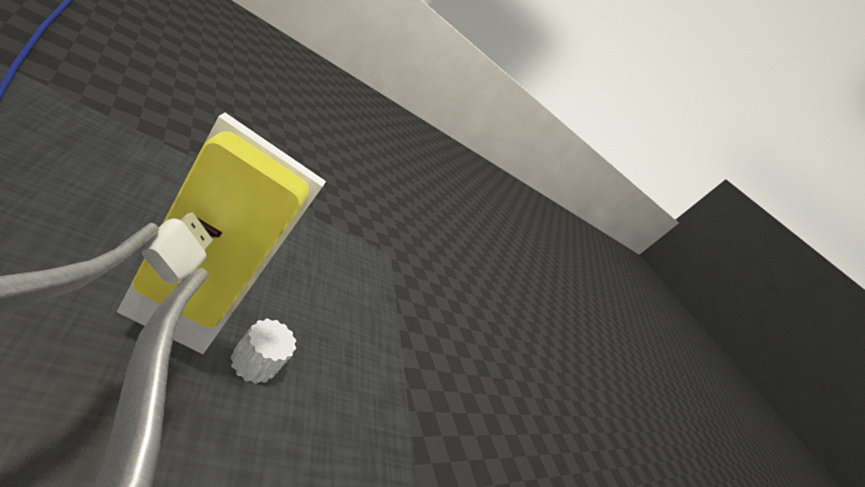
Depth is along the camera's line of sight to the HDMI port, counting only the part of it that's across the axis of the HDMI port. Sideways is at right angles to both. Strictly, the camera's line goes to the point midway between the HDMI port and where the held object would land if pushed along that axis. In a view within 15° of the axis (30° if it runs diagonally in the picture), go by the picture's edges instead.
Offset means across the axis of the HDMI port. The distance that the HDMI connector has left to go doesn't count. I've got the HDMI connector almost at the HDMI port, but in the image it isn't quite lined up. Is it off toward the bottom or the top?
top
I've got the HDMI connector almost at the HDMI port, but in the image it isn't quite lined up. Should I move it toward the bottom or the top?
bottom
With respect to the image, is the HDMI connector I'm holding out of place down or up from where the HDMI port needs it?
up
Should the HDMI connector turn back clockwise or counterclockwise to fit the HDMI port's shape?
counterclockwise
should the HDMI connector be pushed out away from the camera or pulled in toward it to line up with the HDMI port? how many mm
pushed out away from the camera, 2.0 mm
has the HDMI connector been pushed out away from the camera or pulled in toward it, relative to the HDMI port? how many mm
pulled in toward the camera, 2.0 mm
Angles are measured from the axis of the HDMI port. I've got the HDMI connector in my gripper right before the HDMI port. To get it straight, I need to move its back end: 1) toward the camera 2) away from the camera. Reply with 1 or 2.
1
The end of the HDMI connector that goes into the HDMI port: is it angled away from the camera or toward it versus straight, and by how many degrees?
Toward the camera, 5°
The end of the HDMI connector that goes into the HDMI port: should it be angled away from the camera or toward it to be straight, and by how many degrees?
Away from the camera, 5°
